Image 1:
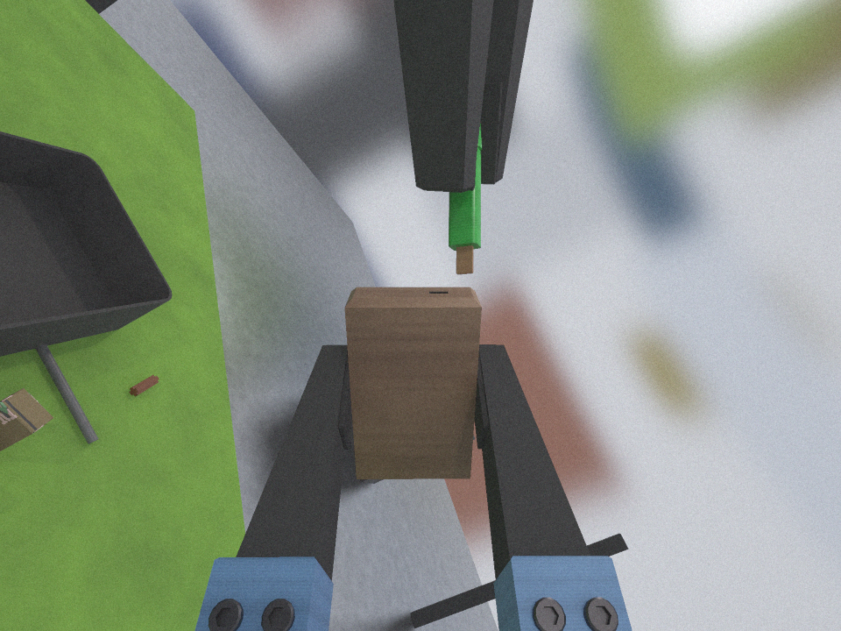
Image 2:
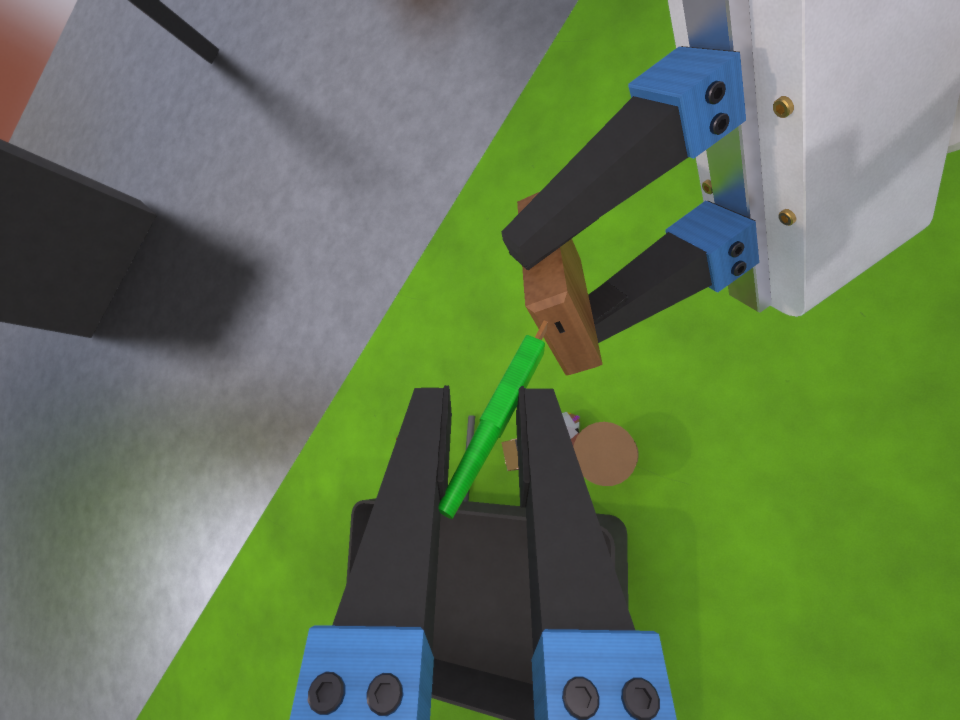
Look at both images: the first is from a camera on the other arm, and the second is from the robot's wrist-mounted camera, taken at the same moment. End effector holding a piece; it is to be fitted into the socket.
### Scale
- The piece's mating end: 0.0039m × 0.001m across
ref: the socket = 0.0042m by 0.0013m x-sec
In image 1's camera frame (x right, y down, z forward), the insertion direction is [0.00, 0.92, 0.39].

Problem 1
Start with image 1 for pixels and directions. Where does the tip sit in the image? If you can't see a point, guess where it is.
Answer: (464, 273)
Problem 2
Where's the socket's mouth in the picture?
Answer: (438, 292)
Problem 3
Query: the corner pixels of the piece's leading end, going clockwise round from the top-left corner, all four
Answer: (456, 274), (472, 272), (473, 273), (457, 274)
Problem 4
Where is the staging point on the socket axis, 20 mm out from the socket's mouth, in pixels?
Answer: (440, 203)
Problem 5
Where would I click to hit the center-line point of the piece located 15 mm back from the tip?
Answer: (464, 211)
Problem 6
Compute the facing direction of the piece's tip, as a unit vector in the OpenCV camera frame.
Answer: [-0.02, 0.99, -0.12]
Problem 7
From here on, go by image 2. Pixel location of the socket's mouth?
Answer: (559, 327)
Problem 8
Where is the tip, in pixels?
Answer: (545, 325)
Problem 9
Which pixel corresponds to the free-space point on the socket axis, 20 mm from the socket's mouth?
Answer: (568, 388)
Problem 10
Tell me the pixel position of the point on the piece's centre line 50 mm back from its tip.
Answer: (445, 511)
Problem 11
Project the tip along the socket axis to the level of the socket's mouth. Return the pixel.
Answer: (544, 314)
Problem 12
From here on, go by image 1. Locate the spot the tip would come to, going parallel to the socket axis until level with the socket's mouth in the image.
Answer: (464, 289)
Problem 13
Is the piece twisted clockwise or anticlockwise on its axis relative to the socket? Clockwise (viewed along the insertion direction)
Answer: Clockwise
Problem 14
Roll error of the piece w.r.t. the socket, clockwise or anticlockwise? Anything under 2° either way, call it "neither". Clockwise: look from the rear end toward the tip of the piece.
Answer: Clockwise
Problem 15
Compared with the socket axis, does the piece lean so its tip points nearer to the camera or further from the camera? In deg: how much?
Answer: Nearer, 30°
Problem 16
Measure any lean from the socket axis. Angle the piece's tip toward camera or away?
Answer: away
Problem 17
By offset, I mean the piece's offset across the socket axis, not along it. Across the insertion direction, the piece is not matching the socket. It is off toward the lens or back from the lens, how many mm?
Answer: Back from the lens, 2.5 mm.
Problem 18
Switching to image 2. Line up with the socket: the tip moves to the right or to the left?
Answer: Right
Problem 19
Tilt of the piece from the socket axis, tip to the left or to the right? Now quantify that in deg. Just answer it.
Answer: Right, 29°
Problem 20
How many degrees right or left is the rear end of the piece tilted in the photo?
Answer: 29° left.
